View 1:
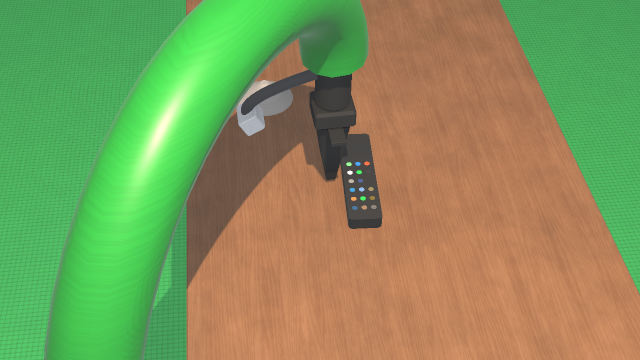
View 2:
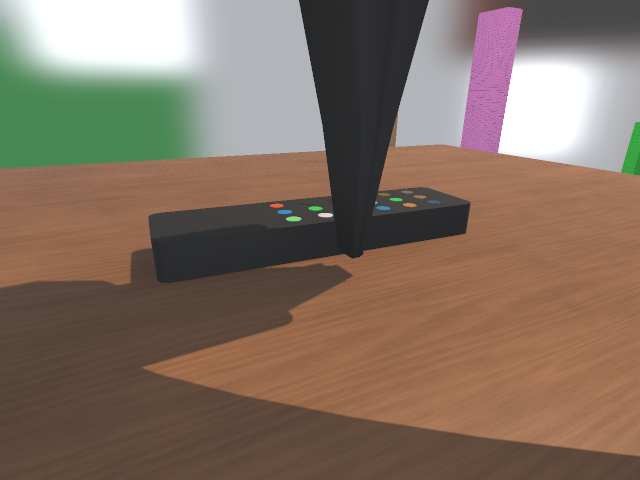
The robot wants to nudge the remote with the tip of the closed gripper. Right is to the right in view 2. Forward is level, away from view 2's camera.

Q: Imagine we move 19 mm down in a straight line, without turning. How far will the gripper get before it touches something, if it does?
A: About 7 mm
